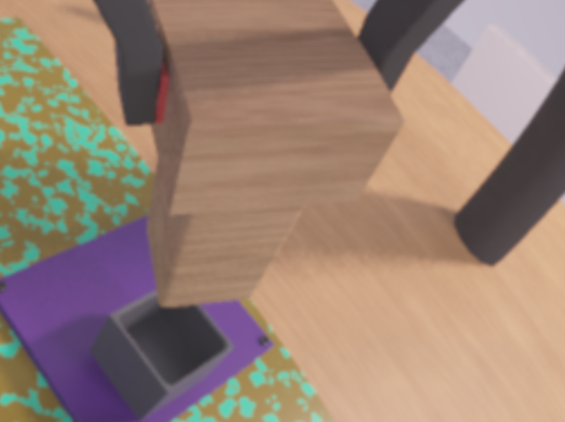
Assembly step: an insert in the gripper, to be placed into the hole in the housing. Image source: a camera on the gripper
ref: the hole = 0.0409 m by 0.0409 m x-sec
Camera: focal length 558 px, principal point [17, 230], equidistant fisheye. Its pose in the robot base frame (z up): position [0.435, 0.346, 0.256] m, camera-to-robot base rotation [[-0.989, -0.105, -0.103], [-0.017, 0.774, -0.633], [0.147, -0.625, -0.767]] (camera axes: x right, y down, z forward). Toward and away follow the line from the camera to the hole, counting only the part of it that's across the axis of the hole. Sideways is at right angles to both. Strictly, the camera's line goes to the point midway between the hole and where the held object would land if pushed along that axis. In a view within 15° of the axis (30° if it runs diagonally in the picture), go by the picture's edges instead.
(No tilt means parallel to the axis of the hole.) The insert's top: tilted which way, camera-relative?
Toward the camera.
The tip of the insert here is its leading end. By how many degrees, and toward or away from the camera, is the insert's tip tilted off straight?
15 degrees, away from the camera.
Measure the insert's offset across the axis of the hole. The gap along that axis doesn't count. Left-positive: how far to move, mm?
-9.5 mm
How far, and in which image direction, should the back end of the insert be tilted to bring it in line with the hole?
6° to the right
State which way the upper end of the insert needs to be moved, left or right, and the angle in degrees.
Right, 6 degrees
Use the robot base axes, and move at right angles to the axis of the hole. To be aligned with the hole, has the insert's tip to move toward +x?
No
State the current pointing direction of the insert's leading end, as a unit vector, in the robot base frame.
[-0.25, -0.14, -0.96]
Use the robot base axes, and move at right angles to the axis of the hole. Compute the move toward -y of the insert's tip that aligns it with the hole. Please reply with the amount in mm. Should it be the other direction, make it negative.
-7.9
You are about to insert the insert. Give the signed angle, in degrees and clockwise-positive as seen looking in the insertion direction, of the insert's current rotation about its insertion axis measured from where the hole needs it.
+30°
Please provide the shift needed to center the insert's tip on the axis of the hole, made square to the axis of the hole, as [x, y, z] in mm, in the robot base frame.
[-5.8, 7.9, 0.0]
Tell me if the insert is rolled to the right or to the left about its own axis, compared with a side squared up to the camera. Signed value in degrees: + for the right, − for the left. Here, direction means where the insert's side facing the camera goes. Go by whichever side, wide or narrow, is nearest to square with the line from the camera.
29
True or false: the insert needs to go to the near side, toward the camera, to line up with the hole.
True
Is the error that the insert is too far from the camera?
Yes
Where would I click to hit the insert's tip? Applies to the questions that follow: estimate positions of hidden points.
[198, 260]
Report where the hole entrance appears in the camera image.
[174, 331]
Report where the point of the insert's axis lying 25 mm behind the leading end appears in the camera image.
[210, 228]
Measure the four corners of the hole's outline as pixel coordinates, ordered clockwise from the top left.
[116, 316], [177, 282], [229, 345], [169, 386]
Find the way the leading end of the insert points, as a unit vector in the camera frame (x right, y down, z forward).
[0.11, 0.52, 0.85]
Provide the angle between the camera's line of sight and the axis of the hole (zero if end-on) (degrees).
37
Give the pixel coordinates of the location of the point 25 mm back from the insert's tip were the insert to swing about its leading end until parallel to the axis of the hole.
[223, 221]
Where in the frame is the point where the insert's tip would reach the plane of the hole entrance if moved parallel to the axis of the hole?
[160, 316]
